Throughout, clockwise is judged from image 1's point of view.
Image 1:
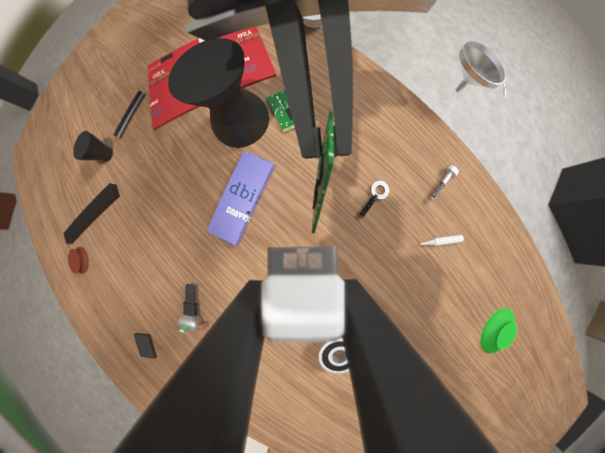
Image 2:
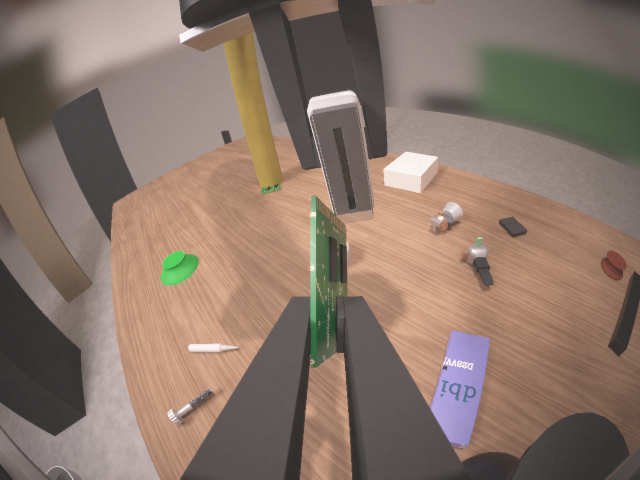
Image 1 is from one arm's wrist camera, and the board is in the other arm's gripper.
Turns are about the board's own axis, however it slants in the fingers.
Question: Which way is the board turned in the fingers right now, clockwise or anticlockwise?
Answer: Clockwise

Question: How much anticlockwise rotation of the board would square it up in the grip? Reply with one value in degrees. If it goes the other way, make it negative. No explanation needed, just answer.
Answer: +17.6
